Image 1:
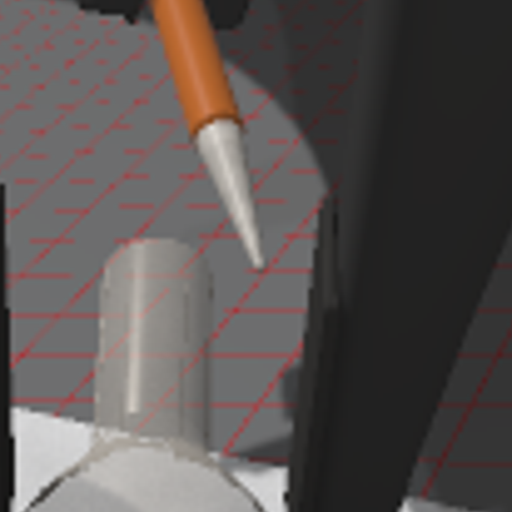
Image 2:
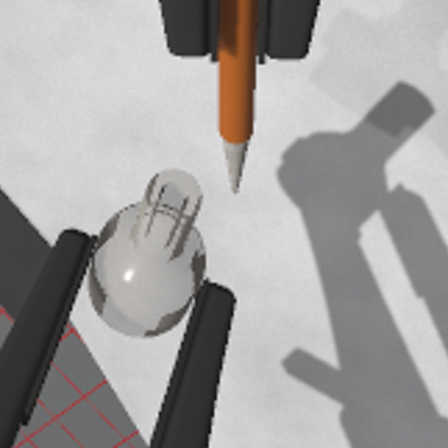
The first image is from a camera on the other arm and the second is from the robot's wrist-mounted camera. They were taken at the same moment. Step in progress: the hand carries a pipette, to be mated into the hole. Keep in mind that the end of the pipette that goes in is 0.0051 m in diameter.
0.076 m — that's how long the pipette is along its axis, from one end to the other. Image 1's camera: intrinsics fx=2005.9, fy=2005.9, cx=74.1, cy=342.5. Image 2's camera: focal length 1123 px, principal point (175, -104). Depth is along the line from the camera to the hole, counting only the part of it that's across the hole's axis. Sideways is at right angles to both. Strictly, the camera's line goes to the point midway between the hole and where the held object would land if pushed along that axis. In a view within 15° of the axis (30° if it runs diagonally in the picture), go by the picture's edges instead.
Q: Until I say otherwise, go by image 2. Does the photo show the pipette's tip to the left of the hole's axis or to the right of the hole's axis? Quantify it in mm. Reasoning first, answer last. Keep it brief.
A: Leading end at (234, 191), hole at (174, 195)
Gap along the axis ≈ 4.5 mm
Pushed straight in, it lands at (230, 201)
Its miss has a component of 53.4 px to the right
Scale that way ≈ 5.39 px/mm
Offset = 53.4 / 5.39 = 9.9 mm
So: 9.9 mm right

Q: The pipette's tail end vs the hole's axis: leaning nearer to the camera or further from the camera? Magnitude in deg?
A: 2° further

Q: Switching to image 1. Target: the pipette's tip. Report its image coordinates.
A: (260, 268)

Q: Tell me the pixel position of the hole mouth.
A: (158, 276)

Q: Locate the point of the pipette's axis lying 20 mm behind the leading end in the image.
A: (221, 144)

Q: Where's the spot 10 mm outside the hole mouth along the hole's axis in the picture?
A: (161, 205)

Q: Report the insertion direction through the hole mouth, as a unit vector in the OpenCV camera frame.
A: [-0.06, 0.74, -0.67]

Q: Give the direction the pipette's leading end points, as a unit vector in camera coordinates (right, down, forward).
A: [0.15, 0.69, -0.71]

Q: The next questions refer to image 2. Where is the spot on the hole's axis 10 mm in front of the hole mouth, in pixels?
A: (182, 174)

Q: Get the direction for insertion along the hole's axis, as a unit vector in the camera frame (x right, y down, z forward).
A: [-0.15, 0.59, 0.79]

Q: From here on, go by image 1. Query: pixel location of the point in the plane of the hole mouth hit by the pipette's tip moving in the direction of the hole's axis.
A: (260, 301)
